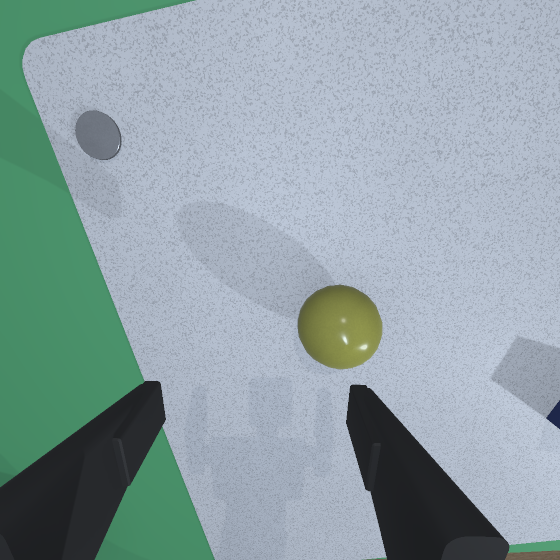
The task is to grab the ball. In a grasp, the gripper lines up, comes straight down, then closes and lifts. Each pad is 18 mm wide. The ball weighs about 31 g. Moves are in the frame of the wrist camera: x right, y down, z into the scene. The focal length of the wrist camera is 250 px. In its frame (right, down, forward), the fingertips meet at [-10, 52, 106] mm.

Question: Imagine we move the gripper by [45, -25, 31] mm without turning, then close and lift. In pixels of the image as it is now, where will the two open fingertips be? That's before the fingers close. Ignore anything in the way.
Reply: [272, 328] and [414, 331]

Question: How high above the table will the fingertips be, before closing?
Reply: 28 mm

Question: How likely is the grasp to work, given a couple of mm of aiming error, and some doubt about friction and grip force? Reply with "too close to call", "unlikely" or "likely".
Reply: likely

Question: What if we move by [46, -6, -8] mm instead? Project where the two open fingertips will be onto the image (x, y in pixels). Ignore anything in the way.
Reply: [272, 395] and [471, 399]

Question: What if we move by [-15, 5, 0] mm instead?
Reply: [127, 413] and [311, 416]

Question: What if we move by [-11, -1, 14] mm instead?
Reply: [154, 385] and [317, 388]

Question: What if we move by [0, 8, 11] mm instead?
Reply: [174, 406] and [341, 409]
